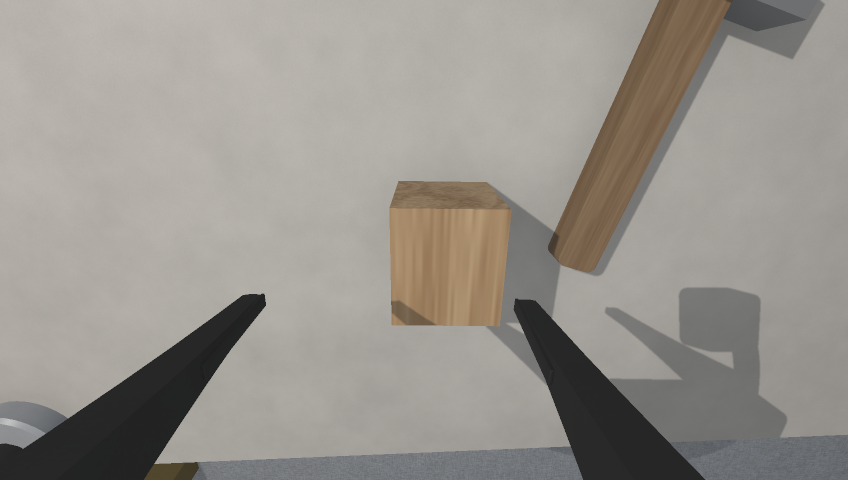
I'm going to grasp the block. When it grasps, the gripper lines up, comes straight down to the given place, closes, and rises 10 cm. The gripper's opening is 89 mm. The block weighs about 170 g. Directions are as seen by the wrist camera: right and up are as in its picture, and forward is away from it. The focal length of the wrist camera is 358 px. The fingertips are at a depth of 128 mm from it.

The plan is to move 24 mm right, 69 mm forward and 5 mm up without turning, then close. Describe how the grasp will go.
It's held firmly, and lifts cleanly.

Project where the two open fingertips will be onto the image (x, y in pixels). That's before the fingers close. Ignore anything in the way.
[364, 269] and [525, 272]
